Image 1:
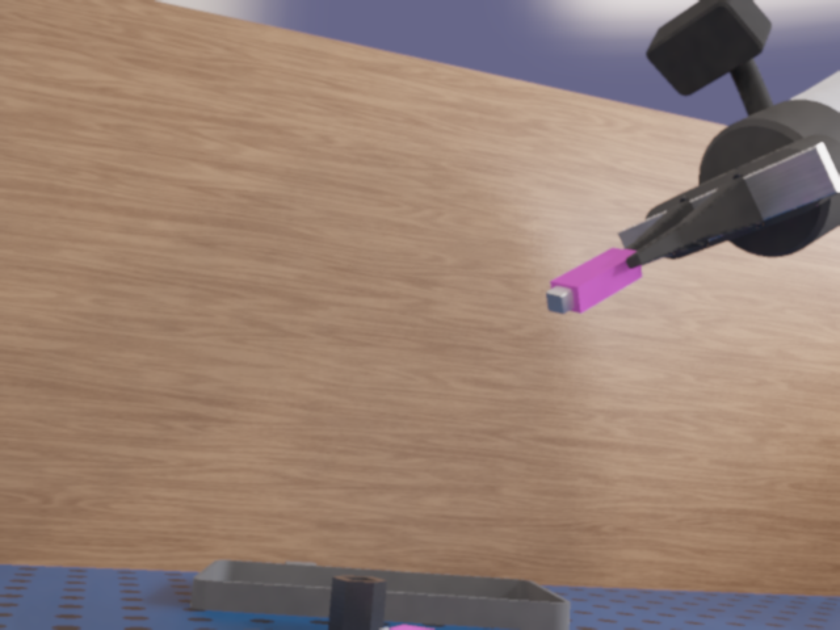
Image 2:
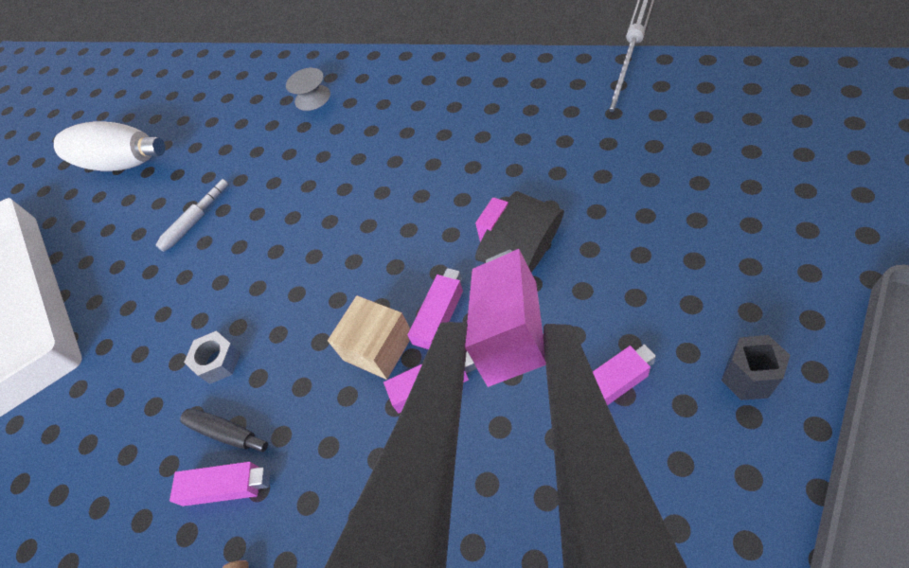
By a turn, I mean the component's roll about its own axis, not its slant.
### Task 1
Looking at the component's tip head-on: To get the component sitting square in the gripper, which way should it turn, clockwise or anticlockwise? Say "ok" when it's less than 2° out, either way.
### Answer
Anticlockwise

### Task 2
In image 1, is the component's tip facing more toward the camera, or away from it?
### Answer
Toward
